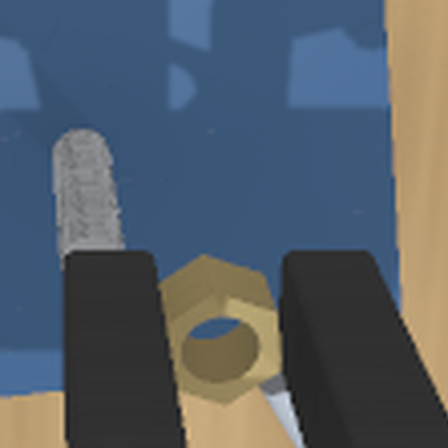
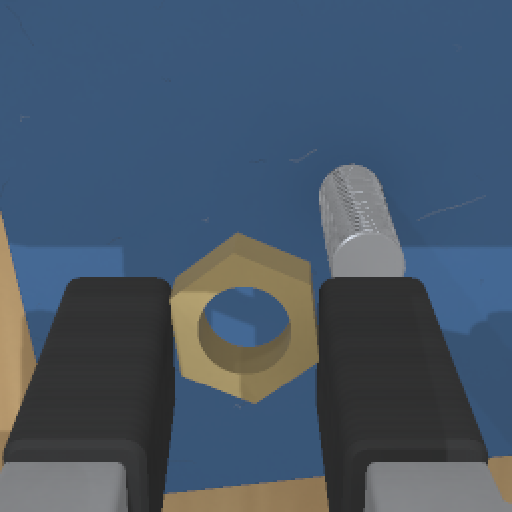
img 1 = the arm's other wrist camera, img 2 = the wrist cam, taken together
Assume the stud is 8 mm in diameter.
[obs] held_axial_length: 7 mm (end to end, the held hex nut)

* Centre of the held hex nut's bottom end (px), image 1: x=208, y=308
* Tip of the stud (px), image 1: x=93, y=266
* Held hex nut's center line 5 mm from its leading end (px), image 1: x=217, y=338
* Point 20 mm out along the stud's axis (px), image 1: x=106, y=382
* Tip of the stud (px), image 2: x=367, y=267
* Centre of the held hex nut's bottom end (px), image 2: x=248, y=305
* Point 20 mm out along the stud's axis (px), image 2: x=386, y=346
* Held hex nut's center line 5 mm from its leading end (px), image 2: x=245, y=323
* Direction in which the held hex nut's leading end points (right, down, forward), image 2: [0.05, -0.41, 0.91]
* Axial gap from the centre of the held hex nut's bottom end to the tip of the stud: 8.9 mm
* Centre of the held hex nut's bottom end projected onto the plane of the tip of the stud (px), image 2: x=248, y=273
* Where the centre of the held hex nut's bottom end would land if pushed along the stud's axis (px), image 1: x=196, y=260
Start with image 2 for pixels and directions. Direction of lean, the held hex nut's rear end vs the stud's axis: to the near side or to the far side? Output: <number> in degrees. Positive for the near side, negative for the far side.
2
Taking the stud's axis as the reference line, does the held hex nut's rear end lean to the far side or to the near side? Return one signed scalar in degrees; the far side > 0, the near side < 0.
-2
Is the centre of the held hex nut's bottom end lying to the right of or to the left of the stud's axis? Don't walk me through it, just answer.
Left
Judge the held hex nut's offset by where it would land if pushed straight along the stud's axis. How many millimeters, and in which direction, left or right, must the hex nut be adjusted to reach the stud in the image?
12.2 mm, right
